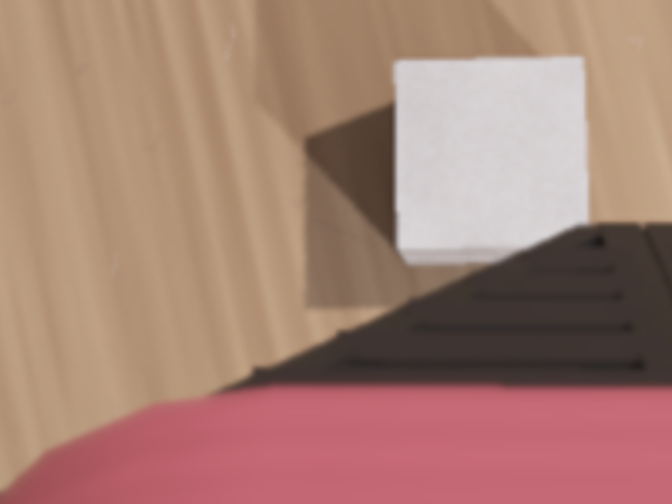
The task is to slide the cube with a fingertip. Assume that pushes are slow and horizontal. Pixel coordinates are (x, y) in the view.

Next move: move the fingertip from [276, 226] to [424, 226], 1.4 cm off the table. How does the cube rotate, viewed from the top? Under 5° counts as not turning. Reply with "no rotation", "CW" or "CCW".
CCW

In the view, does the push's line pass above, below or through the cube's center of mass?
Below it

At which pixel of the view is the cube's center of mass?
[491, 165]

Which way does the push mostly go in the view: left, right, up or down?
right
